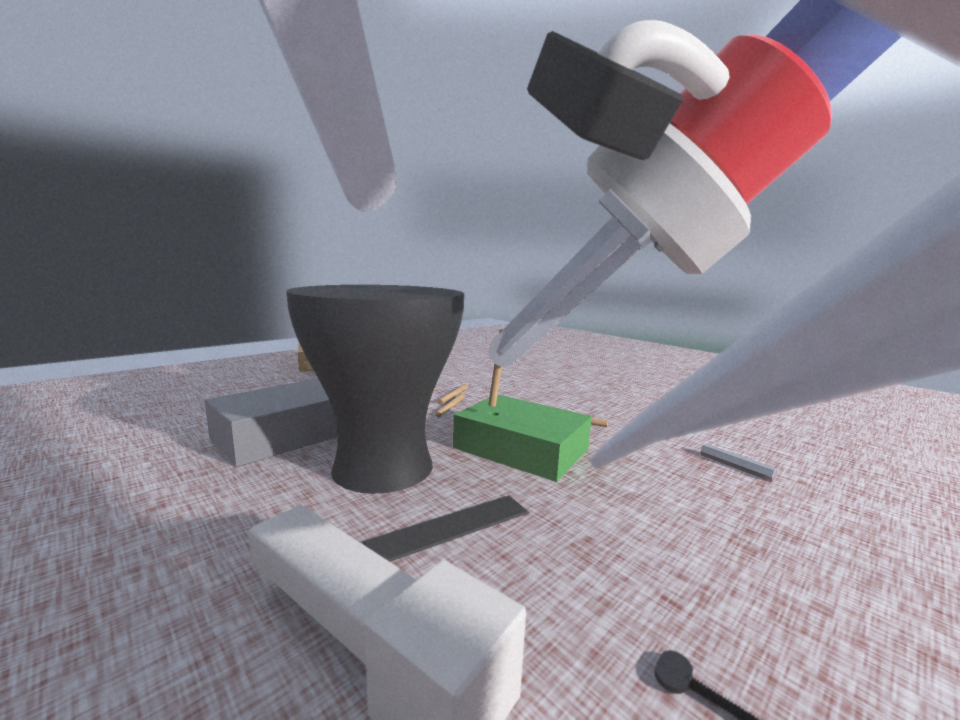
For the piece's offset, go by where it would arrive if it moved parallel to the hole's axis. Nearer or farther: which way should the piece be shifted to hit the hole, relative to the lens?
Farther
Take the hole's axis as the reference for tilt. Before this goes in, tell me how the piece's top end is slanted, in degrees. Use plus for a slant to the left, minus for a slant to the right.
-6°
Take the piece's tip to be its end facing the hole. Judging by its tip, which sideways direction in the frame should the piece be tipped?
Right
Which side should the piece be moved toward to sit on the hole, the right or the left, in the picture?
right
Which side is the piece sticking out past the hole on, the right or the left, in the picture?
left
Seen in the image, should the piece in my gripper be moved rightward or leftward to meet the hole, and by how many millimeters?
Rightward, 1.6 mm
